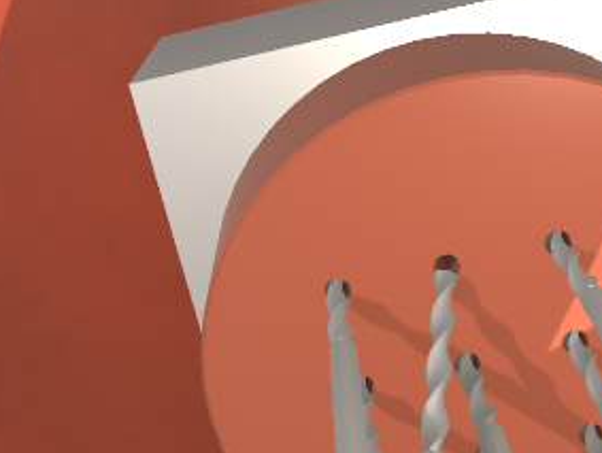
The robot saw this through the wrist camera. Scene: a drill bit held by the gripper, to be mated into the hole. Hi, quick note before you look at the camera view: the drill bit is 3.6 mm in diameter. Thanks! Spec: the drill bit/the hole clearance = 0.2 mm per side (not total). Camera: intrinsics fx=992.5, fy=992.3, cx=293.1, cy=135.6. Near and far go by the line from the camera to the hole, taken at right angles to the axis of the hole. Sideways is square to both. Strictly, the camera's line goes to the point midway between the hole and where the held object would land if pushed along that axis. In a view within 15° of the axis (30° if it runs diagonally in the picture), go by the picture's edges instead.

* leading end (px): x=446, y=274
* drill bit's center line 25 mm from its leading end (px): x=436, y=409
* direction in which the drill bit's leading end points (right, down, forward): [0.18, -0.57, 0.81]
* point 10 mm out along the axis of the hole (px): x=457, y=297
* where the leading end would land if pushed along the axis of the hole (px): x=446, y=273
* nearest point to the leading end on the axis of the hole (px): x=447, y=268
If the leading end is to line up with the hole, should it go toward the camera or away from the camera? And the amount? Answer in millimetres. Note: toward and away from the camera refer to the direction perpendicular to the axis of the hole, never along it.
toward, 0.9 mm
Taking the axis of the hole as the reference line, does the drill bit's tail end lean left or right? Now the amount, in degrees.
left, 15.6°
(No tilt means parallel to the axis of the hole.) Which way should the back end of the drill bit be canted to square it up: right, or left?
It should be canted right.
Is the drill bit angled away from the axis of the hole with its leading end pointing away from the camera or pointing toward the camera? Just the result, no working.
toward
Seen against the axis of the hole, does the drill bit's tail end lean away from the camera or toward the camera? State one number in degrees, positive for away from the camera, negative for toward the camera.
13.9
